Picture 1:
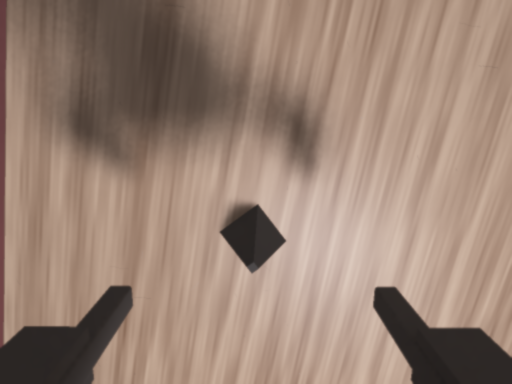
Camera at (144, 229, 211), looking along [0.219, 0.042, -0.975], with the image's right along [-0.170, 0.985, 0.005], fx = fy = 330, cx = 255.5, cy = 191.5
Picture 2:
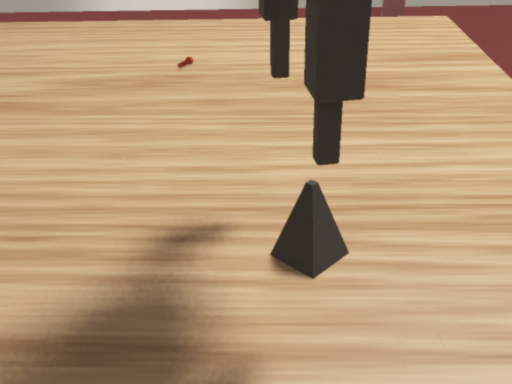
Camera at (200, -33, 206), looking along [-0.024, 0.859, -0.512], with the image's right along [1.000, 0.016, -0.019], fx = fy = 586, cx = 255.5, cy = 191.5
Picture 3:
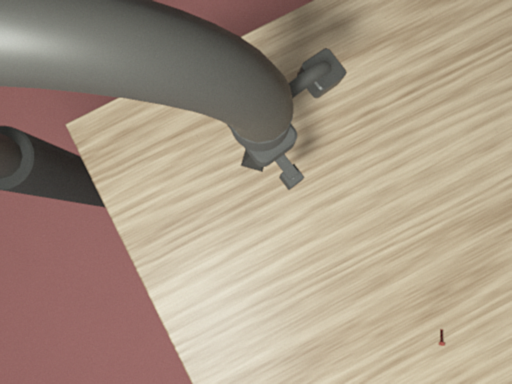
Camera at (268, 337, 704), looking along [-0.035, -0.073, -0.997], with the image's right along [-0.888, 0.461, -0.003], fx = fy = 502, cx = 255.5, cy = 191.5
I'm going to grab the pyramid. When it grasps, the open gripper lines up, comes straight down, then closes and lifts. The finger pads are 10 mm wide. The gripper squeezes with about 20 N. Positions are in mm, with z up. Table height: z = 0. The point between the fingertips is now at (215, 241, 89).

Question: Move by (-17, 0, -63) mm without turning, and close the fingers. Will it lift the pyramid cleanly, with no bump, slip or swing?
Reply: No.
